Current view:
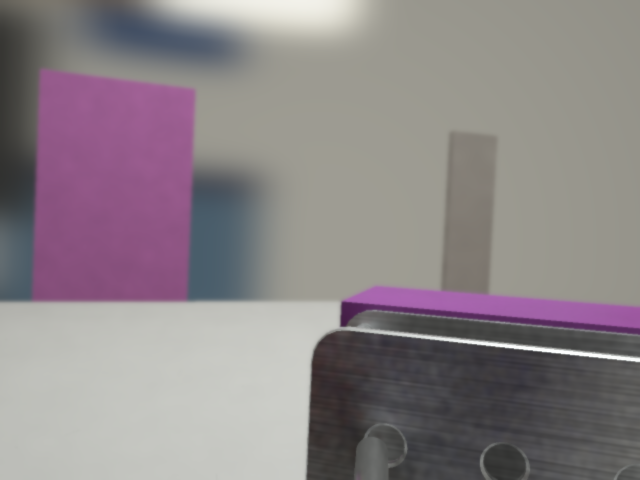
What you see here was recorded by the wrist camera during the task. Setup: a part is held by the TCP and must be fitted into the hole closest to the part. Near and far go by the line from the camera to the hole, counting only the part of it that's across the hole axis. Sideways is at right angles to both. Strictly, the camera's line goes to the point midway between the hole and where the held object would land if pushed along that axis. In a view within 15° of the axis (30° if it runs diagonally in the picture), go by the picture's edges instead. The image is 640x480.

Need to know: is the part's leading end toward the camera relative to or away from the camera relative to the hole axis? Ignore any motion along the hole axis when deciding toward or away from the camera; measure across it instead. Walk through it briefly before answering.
Tip at [372, 449], hole at [385, 445]
Gap along the axis ≈ 1.9 mm
Pushed straight in, it lands at [374, 445]
Its miss has a component of 5.7 px away from the camera
Scale that way ≈ 5.02 px/mm
Offset = 5.7 / 5.02 = 1.1 mm
So: Away

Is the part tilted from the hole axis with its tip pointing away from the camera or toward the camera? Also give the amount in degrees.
Toward, 4°

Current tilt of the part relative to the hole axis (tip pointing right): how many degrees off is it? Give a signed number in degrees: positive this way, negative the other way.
-14

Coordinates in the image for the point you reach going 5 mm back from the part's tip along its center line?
[371, 465]

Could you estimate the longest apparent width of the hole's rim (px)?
41 px

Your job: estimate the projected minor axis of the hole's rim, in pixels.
36 px

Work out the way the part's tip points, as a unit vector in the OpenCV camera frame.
[0.11, -0.18, 0.98]

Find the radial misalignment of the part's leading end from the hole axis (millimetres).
2.1 mm
